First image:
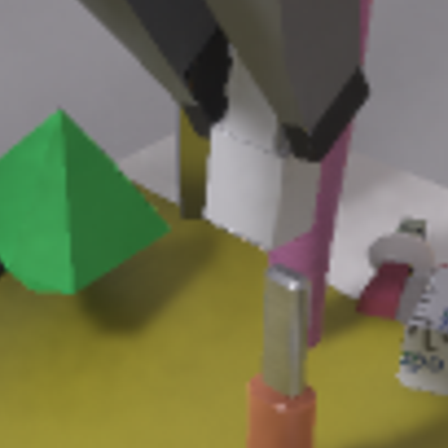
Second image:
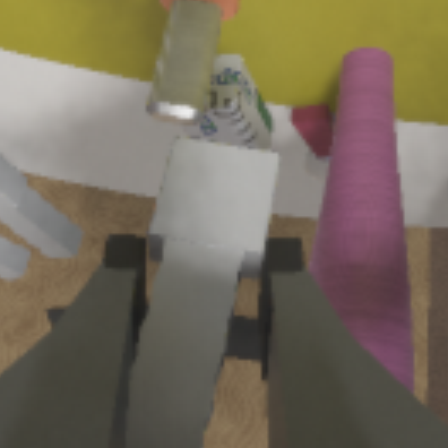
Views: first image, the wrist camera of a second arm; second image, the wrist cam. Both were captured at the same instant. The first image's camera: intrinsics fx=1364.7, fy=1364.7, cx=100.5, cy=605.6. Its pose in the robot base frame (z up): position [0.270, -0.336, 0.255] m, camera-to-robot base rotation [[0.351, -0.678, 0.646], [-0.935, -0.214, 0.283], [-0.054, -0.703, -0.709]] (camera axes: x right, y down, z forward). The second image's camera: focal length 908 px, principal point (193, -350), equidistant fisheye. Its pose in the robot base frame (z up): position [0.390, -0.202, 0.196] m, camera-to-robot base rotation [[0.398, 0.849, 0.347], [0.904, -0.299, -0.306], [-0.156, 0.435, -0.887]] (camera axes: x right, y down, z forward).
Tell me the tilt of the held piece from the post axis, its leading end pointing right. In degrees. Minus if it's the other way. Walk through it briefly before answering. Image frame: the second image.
Leading end at (226, 161)
50 mm back along its center line: (165, 419)
If it were straight, that would be at (179, 417)
The difference has a component of 13.3 px left
At about 6.71 px/mm, that's 13.3 / 6.71 = 2.0 mm
Its rear end leans asin(2.0 / 50) = 2° that way, so its leading end points right
Final answer: 2

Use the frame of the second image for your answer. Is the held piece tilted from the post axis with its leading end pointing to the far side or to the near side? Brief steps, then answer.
Leading end at (226, 161)
50 mm back along its center line: (165, 419)
If it were straight, that would be at (179, 417)
The difference has a component of 5.3 px to the far side
At about 1.56 px/mm, that's 5.3 / 1.56 = 3.4 mm
Its rear end leans asin(3.4 / 50) = 4° that way, so its leading end points to the near side
Final answer: near side
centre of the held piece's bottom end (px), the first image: (258, 223)
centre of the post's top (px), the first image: (288, 271)
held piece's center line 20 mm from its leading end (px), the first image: (268, 131)
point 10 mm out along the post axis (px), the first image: (290, 228)
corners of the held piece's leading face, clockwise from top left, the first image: (202, 217), (244, 196), (314, 229), (272, 252)
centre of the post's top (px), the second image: (173, 119)
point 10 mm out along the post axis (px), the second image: (163, 163)
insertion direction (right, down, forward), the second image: [0.16, -0.44, 0.89]
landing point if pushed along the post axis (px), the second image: (230, 134)
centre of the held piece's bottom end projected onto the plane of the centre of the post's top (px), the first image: (257, 249)
